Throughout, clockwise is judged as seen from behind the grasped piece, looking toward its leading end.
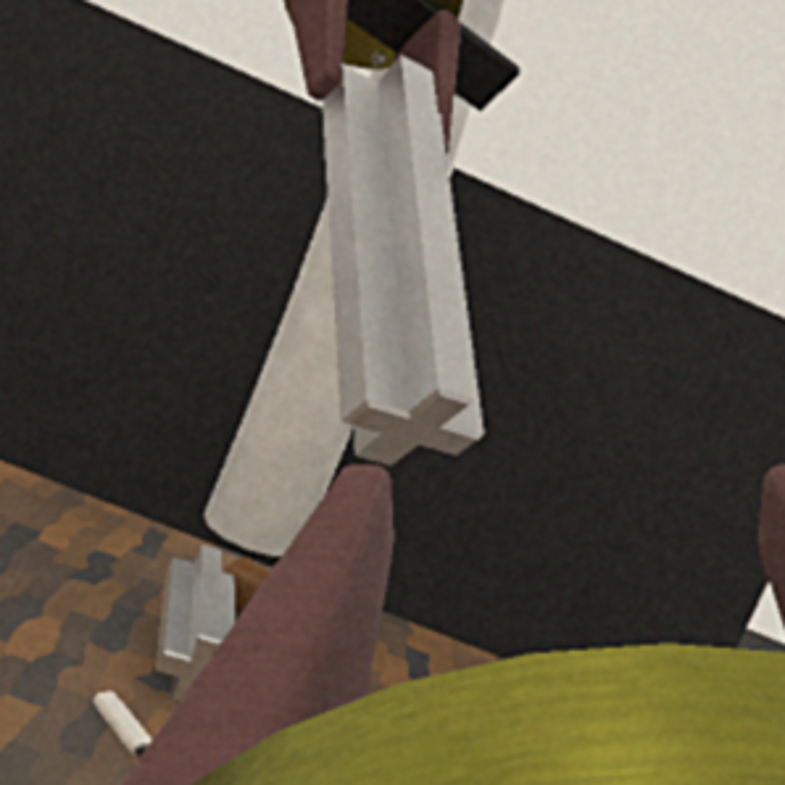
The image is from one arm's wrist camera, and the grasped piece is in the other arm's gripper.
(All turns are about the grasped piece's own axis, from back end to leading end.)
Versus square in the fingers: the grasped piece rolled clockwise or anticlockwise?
clockwise
